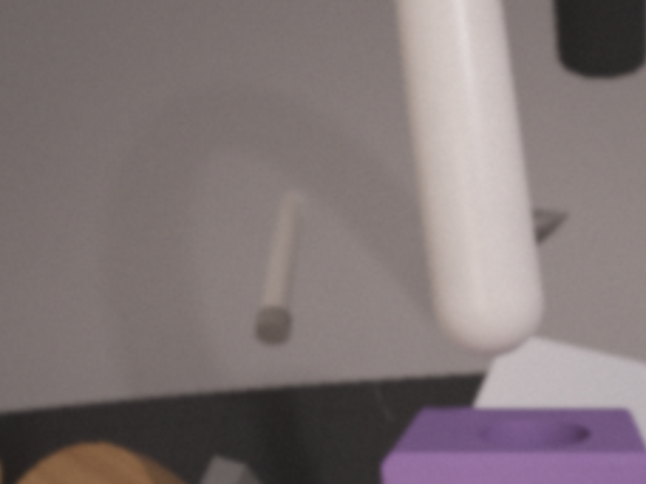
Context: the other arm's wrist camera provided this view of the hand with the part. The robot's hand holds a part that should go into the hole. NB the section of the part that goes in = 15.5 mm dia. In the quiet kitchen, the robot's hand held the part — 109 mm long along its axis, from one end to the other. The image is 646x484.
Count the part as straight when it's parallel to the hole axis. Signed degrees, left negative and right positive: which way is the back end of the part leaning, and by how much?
-7°
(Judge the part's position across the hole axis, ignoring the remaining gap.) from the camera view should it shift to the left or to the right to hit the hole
to the right
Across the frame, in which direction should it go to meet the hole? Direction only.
right
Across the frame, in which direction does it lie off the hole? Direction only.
left
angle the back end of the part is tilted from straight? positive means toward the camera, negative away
-7°
